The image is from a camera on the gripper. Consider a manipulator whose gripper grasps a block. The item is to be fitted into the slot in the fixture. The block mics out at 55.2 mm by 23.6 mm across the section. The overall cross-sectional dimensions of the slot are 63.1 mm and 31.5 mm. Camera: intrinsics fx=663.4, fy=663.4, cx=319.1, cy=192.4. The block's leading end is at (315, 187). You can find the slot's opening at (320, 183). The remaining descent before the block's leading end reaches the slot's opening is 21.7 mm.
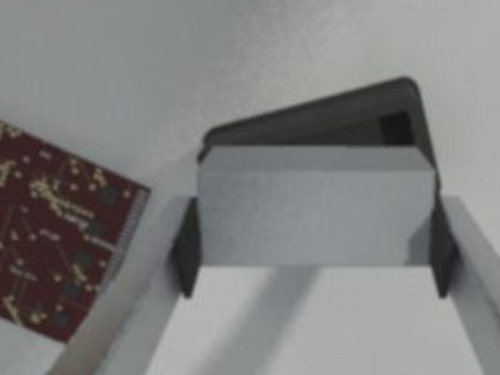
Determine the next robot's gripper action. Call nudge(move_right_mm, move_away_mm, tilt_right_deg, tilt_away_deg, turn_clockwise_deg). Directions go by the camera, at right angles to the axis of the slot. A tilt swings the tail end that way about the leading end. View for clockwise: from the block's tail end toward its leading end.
nudge(1.4, 5.9, -2, 5, -16)

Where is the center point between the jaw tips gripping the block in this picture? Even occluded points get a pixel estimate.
(315, 222)

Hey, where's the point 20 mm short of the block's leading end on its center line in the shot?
(315, 208)

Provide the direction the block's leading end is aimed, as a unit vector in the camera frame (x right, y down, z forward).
[-0.01, -0.26, 0.97]

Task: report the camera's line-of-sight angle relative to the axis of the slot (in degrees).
19

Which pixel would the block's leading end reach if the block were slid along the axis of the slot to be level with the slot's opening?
(318, 164)
